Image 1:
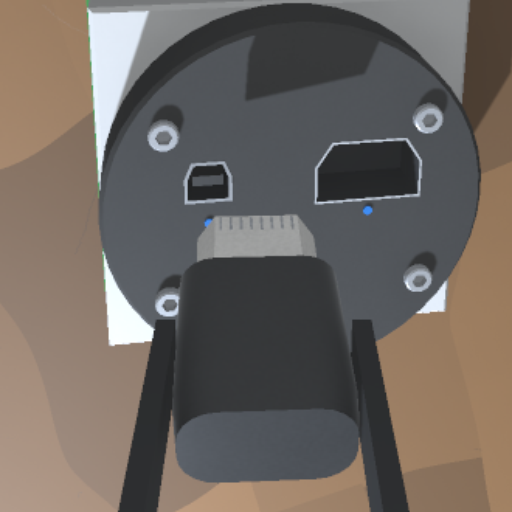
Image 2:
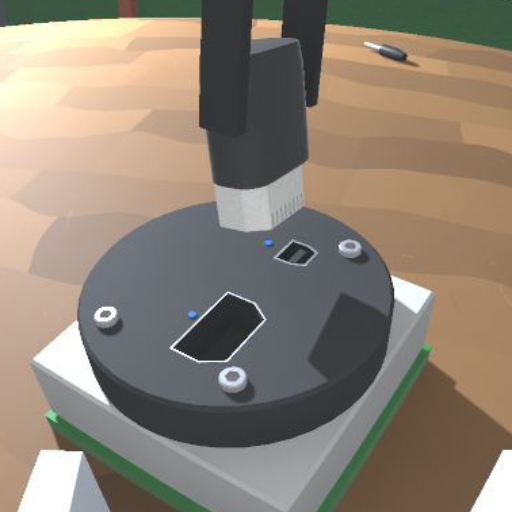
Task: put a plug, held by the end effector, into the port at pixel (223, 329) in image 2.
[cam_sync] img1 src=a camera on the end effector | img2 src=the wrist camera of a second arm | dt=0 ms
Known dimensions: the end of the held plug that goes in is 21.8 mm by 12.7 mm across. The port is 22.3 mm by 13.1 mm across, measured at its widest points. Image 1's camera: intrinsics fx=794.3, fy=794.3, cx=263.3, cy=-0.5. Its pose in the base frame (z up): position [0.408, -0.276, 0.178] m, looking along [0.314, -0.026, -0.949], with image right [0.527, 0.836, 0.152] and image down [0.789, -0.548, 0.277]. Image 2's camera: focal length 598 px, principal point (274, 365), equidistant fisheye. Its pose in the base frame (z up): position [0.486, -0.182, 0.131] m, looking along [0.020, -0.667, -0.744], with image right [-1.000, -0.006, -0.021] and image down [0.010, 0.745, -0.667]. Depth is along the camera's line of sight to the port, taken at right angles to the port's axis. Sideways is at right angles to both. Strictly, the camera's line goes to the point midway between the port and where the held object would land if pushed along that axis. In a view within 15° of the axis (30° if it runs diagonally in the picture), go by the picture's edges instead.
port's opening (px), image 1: (368, 170)
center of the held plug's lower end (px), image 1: (255, 241)
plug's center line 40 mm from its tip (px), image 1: (267, 433)
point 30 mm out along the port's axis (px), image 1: (416, 252)
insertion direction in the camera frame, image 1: [-0.15, -0.28, 0.95]
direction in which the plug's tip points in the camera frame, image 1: [-0.05, -0.41, 0.91]
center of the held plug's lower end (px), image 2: (266, 213)
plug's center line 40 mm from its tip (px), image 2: (251, 55)
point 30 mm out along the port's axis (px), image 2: (211, 224)
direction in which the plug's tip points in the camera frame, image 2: [0.08, 0.77, 0.63]
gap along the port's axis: 15.9 mm
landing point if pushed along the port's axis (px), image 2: (268, 263)
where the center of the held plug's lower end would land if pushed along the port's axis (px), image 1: (244, 198)

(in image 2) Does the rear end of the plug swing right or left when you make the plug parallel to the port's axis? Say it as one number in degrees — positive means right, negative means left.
2.7

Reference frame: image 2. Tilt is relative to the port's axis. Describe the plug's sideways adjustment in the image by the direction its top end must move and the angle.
Right, 2.7°

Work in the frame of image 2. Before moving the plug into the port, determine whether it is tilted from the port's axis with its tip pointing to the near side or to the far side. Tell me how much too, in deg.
near side, 9.3°

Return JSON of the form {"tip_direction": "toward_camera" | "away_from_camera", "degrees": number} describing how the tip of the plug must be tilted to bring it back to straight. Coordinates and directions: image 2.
{"tip_direction": "away_from_camera", "degrees": 9.3}

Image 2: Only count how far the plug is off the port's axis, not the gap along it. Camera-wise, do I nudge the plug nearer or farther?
nearer
